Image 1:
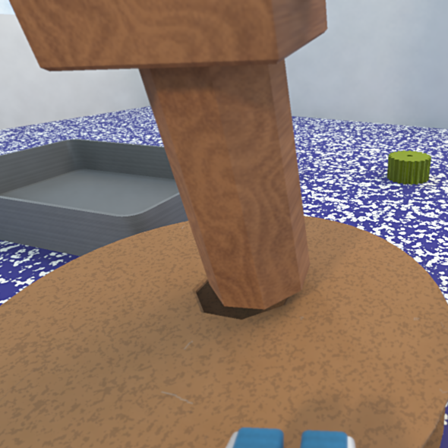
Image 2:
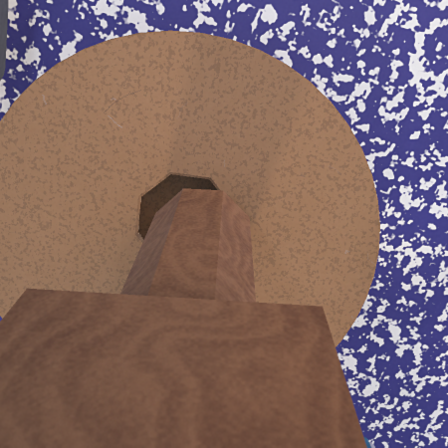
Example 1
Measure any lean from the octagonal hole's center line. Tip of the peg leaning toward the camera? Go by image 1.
No
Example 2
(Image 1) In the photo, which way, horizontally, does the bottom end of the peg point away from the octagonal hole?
Right
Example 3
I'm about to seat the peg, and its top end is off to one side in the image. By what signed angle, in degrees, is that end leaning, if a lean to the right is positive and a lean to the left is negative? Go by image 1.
-4.9°
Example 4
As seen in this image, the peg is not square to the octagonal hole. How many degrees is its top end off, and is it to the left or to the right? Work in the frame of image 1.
4.9 degrees, to the left
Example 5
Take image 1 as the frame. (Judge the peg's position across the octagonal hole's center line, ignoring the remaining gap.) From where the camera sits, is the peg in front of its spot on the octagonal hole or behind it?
in front
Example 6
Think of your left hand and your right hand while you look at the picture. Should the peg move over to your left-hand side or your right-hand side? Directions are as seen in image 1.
It should move over to the left-hand side.
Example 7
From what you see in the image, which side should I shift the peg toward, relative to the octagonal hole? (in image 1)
The left
